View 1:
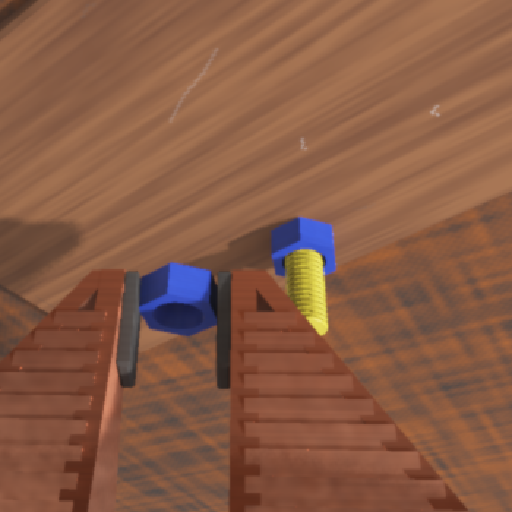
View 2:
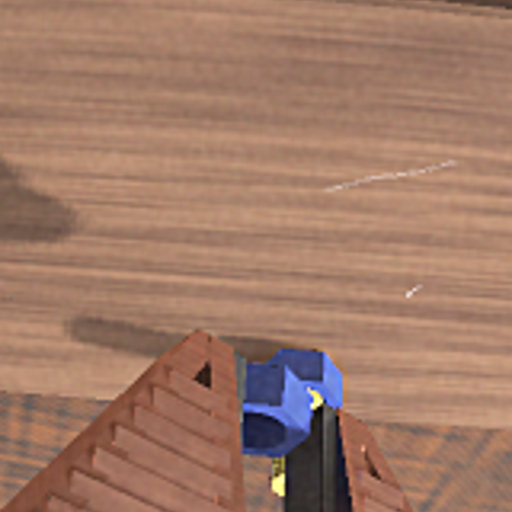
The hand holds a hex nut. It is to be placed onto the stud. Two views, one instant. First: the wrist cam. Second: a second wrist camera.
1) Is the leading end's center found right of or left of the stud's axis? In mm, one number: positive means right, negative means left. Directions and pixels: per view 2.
-4.5

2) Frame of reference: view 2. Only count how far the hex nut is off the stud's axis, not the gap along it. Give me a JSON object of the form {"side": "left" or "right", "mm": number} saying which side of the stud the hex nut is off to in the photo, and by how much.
{"side": "left", "mm": 4.5}

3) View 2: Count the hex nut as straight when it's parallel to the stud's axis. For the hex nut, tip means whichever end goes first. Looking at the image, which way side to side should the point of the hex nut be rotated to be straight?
Left

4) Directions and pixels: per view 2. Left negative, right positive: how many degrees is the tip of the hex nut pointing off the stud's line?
3.1°

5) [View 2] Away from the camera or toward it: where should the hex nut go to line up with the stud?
Away from it

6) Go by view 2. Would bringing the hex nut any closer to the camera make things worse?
Yes
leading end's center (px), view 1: (181, 283)
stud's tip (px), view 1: (307, 329)
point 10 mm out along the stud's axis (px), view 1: (311, 389)
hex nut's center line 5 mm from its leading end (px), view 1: (178, 315)
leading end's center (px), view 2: (260, 389)
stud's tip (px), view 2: (294, 486)
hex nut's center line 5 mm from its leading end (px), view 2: (254, 430)
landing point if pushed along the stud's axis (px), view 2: (261, 371)
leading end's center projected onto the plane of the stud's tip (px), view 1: (181, 269)

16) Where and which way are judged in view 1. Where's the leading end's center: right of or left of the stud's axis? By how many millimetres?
left, 17.9 mm
